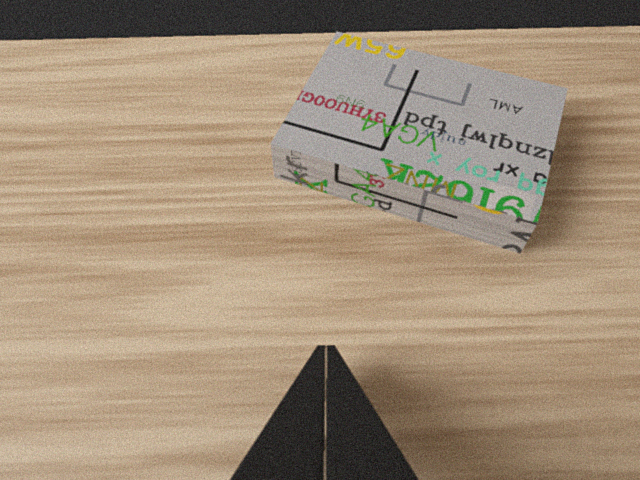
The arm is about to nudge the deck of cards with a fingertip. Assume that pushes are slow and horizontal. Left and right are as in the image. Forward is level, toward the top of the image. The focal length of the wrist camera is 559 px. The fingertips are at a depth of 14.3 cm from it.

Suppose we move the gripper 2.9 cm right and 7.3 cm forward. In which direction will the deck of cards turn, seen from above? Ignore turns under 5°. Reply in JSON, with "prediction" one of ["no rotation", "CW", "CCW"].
{"prediction": "no rotation"}

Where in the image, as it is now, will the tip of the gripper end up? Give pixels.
(414, 150)

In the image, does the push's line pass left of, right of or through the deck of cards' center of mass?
Through it

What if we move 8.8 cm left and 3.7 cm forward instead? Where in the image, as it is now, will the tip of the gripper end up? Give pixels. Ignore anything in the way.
(22, 246)

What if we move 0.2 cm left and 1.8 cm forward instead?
(318, 304)
